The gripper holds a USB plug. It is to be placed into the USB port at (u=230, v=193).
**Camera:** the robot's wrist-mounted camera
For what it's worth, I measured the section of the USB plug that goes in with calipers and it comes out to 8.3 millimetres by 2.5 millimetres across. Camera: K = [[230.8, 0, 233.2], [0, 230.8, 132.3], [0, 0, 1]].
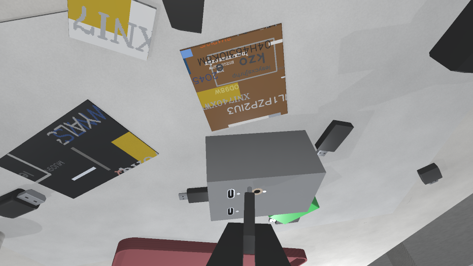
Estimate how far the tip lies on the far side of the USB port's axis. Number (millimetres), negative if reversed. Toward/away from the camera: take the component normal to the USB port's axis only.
-5.1
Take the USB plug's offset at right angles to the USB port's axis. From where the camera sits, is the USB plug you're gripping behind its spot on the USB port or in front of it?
In front
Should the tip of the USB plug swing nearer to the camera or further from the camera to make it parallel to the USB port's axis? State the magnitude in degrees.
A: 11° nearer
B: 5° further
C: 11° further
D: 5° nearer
A
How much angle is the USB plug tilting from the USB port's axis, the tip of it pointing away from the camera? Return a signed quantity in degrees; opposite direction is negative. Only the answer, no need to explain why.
11
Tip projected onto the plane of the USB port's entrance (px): [248, 186]
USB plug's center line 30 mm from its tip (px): [249, 241]
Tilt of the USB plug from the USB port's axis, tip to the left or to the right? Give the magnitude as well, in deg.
Right, 9°
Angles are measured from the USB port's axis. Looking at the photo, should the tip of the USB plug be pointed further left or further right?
It should be pointed further left.
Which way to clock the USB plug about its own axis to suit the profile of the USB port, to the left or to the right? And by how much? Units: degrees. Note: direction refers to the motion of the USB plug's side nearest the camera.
Unclear from this view: somewhere between 6° left and 25° right. A closer look or another angle would help.
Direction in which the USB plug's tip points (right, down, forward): [0.06, -0.55, 0.83]
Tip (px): [249, 191]
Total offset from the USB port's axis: 11.9 mm
